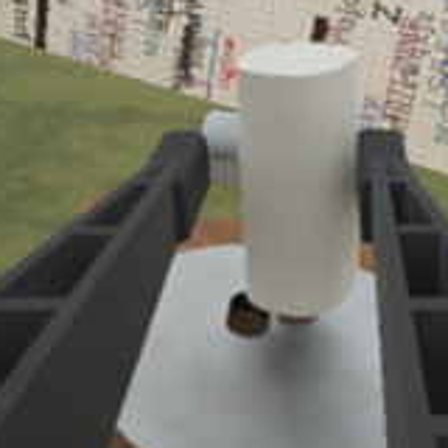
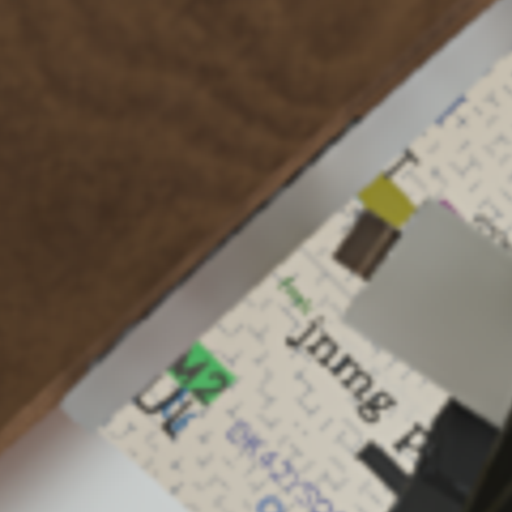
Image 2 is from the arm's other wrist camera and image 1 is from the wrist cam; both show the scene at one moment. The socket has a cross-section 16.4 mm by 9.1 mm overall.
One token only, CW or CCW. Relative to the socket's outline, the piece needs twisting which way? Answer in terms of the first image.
CCW
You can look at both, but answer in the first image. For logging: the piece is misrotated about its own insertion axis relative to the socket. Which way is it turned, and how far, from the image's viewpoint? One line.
clockwise 19.9 degrees
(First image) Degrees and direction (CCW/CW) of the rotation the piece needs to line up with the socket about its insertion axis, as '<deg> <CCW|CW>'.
19.9 CCW
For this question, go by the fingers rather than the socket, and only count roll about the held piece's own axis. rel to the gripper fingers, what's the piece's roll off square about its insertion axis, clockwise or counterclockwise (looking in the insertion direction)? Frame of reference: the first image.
clockwise
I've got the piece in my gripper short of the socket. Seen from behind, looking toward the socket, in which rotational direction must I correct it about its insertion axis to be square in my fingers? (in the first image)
Counter-clockwise
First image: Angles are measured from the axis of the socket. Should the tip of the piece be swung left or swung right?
It should be swung left.
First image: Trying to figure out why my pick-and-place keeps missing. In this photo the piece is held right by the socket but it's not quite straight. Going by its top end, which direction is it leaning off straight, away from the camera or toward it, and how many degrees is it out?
Away from the camera, 1.8°
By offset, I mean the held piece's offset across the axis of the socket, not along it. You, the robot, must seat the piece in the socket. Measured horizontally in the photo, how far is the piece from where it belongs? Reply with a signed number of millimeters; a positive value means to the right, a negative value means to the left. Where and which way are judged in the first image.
+11.1 mm
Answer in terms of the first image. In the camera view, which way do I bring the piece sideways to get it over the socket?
To the left
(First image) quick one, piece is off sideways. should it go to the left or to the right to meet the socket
to the left
